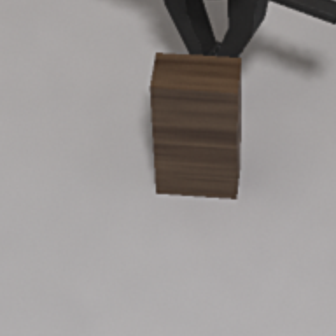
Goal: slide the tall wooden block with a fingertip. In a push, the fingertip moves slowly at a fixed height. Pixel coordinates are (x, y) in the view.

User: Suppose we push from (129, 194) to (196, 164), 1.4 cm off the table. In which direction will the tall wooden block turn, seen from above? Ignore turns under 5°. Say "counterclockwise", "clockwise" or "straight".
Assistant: clockwise
